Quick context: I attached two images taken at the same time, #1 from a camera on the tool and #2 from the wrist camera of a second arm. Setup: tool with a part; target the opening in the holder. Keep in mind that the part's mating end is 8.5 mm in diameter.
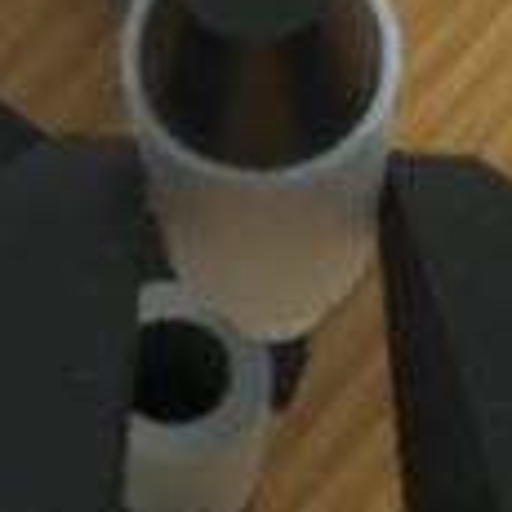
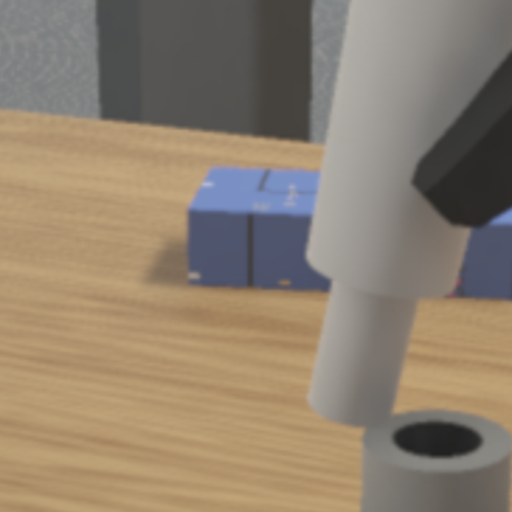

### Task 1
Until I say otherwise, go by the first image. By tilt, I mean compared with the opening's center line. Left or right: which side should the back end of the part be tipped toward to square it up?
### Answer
Right
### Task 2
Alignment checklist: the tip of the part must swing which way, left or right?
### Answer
left
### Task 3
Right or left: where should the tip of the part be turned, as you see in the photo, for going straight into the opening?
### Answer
left
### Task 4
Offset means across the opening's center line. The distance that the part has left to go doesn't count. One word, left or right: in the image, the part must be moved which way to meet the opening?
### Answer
left
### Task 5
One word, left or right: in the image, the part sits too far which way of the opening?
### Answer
right
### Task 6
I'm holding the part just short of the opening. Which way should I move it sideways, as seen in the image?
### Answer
Left.
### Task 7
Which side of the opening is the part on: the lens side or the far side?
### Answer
the far side
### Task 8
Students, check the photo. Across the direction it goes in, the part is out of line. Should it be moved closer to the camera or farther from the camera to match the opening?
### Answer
Closer
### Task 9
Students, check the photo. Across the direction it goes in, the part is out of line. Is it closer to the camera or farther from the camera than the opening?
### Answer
Farther
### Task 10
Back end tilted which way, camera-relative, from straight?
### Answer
Toward the camera.
